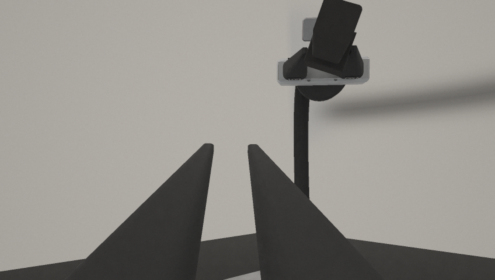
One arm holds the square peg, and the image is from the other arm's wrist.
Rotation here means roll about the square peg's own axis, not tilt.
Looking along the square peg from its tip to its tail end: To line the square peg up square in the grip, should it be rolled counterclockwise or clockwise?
counterclockwise
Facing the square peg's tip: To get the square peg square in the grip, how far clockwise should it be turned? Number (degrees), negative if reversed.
-19
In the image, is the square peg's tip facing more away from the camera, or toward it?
toward
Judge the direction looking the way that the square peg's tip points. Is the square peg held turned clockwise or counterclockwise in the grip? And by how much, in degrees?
19° counterclockwise
